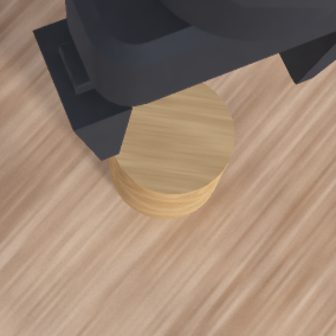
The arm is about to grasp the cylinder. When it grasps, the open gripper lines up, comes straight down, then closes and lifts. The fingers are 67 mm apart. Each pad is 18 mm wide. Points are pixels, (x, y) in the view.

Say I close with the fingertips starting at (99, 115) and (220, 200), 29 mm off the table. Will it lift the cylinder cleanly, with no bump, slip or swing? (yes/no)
yes
